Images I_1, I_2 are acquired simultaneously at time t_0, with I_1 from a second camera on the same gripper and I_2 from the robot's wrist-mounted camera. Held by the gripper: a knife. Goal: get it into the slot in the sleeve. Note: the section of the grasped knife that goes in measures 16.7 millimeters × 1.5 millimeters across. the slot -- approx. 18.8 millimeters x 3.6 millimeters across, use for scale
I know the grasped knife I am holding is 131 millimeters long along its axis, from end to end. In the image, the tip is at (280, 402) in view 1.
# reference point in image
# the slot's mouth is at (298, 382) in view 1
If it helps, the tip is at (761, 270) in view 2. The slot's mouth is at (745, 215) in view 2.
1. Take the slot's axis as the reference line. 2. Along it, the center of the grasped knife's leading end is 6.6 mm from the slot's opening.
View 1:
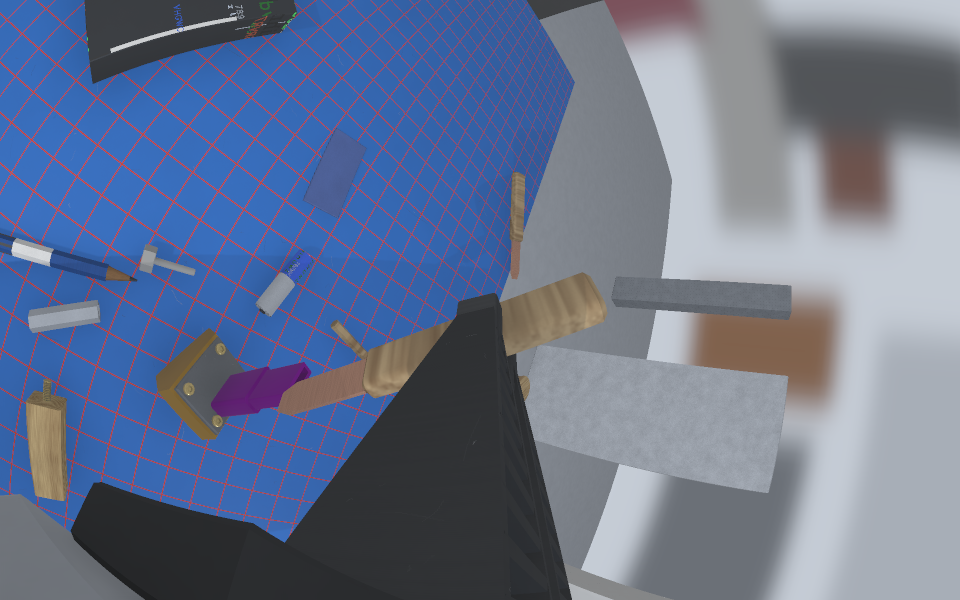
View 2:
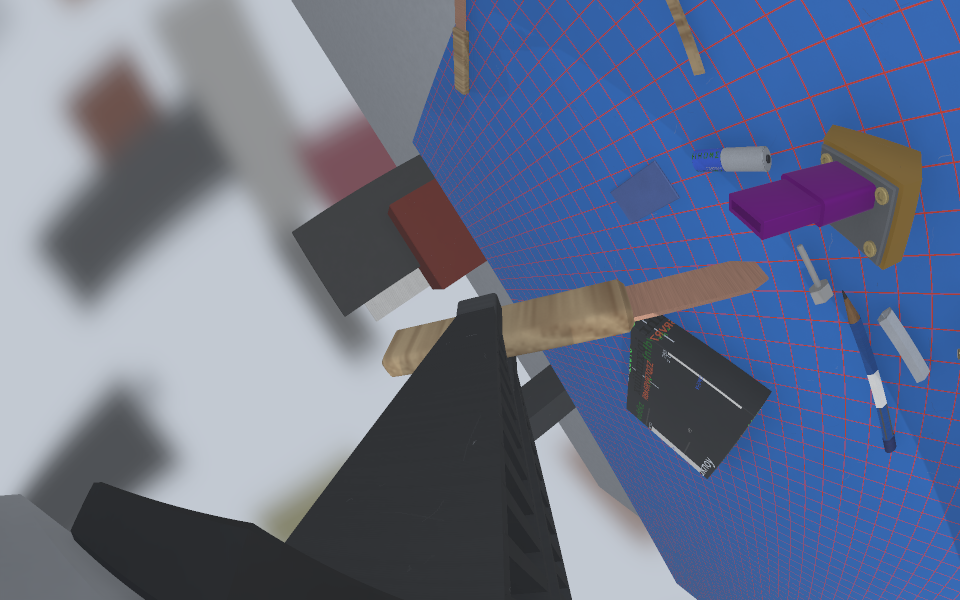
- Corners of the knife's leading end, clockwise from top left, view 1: (283, 392), (284, 393), (278, 412), (277, 411)
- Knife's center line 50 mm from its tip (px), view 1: (377, 371)
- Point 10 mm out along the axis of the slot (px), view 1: (313, 379)
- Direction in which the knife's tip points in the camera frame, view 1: [-0.93, 0.34, 0.15]
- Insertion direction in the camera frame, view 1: [-0.94, 0.25, 0.25]
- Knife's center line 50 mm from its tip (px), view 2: (616, 306)
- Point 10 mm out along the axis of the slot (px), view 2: (722, 222)
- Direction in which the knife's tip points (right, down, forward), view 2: [0.92, -0.22, -0.32]
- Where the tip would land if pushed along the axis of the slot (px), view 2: (777, 264)
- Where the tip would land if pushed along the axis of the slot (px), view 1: (270, 403)
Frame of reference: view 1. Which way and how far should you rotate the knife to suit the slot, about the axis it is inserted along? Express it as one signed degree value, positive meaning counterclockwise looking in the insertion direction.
-7°
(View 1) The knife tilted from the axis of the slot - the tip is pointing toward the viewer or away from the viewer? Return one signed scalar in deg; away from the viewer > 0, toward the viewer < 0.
-5
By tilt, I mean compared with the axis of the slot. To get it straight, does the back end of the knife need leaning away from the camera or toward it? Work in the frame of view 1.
Toward the camera
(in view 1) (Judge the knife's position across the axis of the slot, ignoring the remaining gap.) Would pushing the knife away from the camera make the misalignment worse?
No
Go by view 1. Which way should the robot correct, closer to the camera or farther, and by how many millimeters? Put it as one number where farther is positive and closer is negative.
+20.5 mm
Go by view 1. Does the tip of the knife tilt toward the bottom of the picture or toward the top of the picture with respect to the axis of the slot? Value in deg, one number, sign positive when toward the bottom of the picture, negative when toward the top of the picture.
6
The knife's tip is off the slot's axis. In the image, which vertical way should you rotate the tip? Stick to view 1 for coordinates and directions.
Up
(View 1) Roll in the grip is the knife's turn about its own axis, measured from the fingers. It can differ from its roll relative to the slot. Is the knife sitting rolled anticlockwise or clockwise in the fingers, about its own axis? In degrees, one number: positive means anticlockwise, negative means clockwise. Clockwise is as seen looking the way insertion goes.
3
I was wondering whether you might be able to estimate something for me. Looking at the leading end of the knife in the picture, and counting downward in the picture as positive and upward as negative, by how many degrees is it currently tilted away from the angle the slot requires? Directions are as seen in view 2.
+3°
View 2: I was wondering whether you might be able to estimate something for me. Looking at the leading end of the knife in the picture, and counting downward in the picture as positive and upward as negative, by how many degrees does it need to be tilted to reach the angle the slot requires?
-3°
